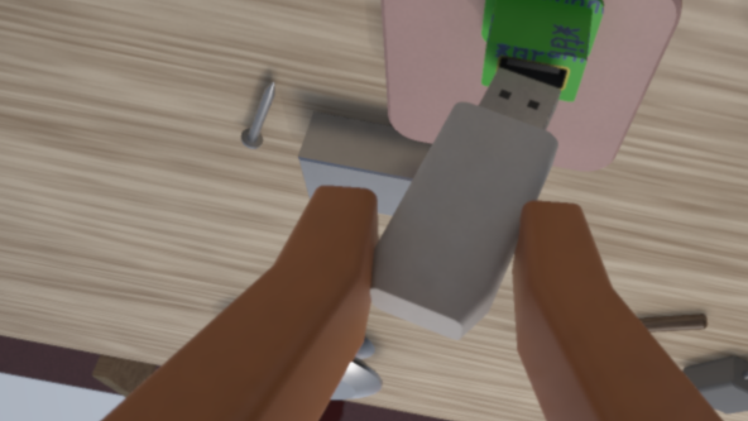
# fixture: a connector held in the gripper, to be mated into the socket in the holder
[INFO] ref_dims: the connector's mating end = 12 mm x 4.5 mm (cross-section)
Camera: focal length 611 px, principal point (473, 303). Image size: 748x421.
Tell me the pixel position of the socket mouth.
(532, 73)

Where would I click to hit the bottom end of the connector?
(528, 86)

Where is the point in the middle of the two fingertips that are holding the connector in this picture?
(447, 236)

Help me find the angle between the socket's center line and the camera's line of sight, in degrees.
44 degrees

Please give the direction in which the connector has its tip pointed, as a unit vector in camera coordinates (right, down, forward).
[0.37, -0.83, 0.42]

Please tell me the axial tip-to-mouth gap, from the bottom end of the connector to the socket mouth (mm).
3.9 mm

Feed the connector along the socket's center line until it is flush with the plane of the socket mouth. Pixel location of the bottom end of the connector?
(530, 70)

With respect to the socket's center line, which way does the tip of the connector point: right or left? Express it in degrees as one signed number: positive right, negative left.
13

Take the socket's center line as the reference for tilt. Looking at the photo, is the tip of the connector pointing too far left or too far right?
It's pointing too far right.

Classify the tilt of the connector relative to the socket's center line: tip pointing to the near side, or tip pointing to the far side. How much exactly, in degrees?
far side, 1 degree

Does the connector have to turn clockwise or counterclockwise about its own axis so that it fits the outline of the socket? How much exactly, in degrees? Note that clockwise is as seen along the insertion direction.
clockwise, 1 degree

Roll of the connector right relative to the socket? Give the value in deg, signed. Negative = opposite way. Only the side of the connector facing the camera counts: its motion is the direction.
-1

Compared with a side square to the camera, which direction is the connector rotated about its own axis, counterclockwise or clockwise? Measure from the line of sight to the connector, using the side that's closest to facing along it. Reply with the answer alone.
counterclockwise

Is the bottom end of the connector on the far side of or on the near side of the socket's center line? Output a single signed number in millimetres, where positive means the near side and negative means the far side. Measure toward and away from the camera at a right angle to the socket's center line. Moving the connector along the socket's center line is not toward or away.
0.5
